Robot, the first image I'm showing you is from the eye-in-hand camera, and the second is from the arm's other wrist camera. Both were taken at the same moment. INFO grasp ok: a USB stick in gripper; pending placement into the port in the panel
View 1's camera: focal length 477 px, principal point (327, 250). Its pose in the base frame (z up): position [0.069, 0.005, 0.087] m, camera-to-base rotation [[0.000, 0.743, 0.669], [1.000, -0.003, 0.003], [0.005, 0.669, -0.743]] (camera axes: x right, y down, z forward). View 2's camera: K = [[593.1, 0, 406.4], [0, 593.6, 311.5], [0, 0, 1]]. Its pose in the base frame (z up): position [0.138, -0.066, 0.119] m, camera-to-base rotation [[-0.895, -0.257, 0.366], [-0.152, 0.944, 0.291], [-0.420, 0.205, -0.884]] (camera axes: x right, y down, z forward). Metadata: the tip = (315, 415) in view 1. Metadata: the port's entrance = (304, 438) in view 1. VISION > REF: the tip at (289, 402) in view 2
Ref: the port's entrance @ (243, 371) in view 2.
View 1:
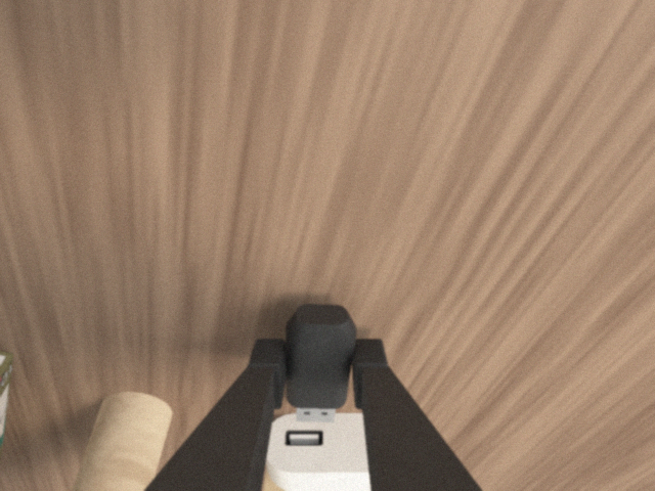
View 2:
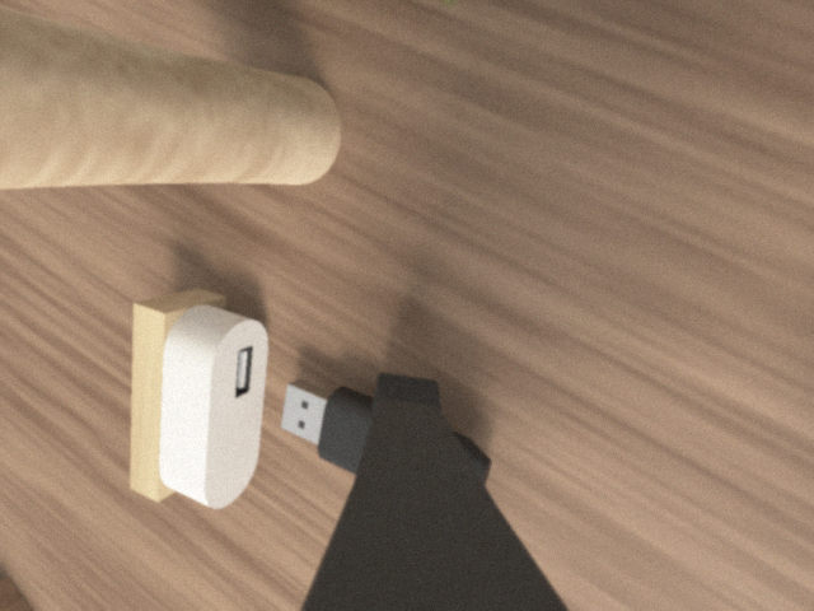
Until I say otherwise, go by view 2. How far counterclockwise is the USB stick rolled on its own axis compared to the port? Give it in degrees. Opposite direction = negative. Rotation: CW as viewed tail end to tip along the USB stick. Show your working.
Across its tip, its midline runs from (285, 424) to (292, 380)
Matched to the port, that would run from (285, 424) to (292, 380)
So it's rolled about 0°
So: 0
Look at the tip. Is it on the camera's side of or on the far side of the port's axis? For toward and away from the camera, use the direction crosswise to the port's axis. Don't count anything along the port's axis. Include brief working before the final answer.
View 2: tip at (289, 402), port at (243, 371)
View 1: tip at (315, 415), port at (304, 438)
Let g be the gap along the axis, d the offset away from view 2's camera, and s the offset downward in view 2
s ≈ 3.2 mm
In view 2 it looks 12.7 mm out along the axis: 0.83 g + 0.56 d - 0.01 s = 12.7
In view 1 it looks 4.0 mm across the axis (right is positive): 0.59 d + 0.81 s = 4.0
Solving: g = 13.7 mm, d = 2.4 mm
So: Far side
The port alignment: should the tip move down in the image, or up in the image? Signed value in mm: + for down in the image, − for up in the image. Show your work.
Tip at (289, 402), port at (243, 371)
Gap along the axis ≈ 13.7 mm
Pushed straight in, it lands at (244, 385)
Its miss has a component of 12.9 px down in the image
Scale that way ≈ 4.11 px/mm
Offset = 12.9 / 4.11 = 3.1 mm
So: -3.1
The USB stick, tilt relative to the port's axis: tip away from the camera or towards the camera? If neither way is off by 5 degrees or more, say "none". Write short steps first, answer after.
If it were straight, the USB stick would be seen about 61° from end-on
It's seen about 62° from end-on
Its tail end leans 62 - 61 = 1° away from the camera, so its tip points towards the camera
So: none
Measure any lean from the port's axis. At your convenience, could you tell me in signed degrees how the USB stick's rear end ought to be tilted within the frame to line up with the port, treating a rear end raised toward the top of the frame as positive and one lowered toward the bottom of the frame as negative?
+3°
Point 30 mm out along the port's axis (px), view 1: (300, 389)
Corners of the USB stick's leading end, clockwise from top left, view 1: (296, 408), (333, 409), (334, 422), (296, 421)
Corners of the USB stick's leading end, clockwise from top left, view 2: (287, 383), (298, 377), (291, 421), (280, 427)
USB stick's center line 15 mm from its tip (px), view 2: (341, 426)
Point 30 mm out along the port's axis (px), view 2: (347, 410)
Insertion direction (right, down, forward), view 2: [-0.89, -0.26, 0.37]
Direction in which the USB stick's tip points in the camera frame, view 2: [-0.88, -0.31, 0.35]
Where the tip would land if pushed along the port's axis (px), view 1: (315, 436)
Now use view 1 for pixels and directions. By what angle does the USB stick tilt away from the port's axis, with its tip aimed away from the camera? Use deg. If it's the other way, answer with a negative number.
1
